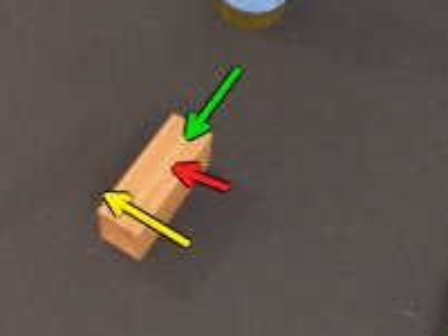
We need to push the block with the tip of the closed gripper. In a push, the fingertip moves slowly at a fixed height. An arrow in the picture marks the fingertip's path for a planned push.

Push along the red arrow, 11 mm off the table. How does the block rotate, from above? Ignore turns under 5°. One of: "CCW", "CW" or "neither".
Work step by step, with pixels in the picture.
The push goes from (225, 187) to (177, 168).
In the picture, it goes mostly left.
The center of mass is at (156, 186).
The push's line passes above the center of mass.
Pushing left, above the center of mass, turns it counterclockwise.
Answer: CCW
